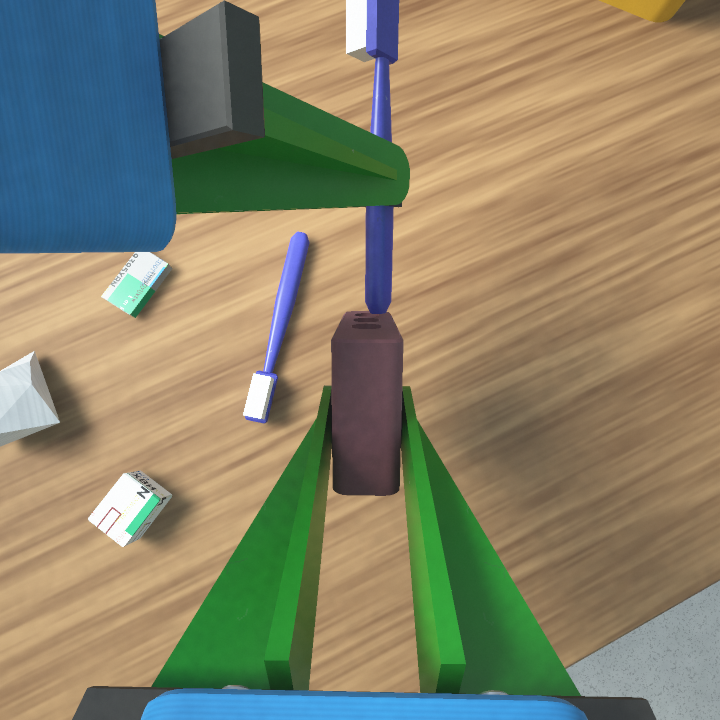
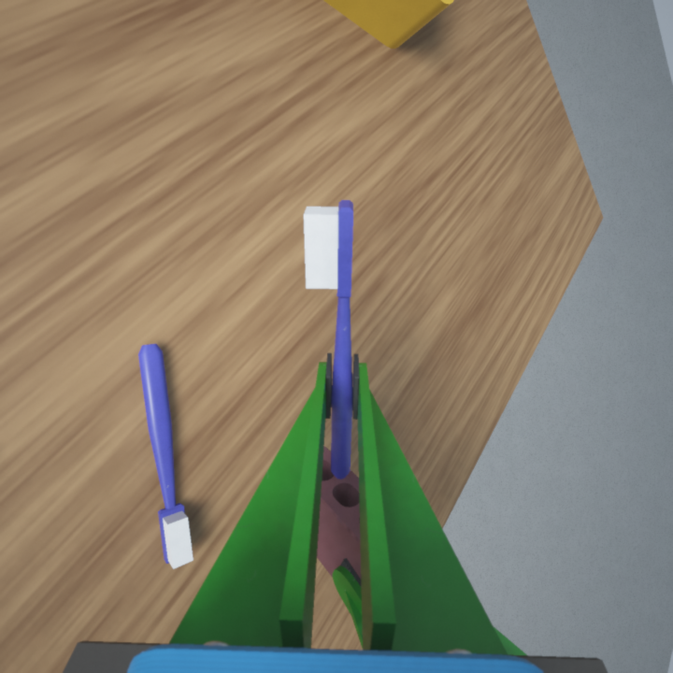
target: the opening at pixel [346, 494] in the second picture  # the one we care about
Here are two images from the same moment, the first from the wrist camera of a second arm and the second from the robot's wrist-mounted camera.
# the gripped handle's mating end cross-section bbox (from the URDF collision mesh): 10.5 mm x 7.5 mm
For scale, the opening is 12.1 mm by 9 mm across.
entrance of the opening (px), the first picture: (366, 319)
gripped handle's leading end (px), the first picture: (378, 312)
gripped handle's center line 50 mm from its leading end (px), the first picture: (380, 161)
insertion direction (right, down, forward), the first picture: [0.00, 0.98, 0.21]
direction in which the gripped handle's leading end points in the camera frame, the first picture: [-0.01, 0.97, 0.26]
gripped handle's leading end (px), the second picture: (340, 472)
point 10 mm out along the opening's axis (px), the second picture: (346, 475)
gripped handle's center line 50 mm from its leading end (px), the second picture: (342, 370)
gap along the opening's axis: 1.5 mm
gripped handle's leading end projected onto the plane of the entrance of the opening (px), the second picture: (340, 475)
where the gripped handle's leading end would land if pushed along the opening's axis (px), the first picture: (378, 317)

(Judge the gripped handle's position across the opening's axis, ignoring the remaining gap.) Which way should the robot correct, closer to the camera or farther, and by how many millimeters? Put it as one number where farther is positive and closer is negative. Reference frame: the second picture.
-9.5 mm

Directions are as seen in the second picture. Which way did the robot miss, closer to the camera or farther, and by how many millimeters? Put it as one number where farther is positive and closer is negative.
+9.5 mm

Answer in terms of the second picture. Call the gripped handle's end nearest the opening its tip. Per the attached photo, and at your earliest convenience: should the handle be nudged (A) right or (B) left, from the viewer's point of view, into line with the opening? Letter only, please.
A

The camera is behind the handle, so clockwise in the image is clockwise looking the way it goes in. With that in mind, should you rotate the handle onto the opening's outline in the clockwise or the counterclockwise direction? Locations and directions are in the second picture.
Rotate it in the counterclockwise direction.

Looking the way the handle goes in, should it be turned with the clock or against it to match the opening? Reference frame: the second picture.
Against it

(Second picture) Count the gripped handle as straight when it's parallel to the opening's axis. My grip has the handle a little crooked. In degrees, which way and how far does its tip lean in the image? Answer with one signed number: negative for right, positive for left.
1.8°

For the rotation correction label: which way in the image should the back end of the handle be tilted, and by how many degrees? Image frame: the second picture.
Left, 1.8°

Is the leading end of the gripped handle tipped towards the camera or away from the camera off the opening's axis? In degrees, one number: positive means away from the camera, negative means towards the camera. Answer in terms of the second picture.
2.3

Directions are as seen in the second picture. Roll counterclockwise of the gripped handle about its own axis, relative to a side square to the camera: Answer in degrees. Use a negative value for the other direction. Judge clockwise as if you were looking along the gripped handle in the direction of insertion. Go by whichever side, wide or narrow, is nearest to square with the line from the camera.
0.0

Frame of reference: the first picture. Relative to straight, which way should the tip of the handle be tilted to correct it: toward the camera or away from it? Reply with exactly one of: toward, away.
toward

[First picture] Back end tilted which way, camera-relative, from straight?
Toward the camera.

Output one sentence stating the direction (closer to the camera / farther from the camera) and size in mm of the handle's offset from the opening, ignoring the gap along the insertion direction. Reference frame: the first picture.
The handle is 8.9 mm farther from the camera.

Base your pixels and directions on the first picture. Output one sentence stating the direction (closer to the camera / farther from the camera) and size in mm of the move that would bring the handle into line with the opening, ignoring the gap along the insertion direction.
Move it 8.9 mm closer to the camera.
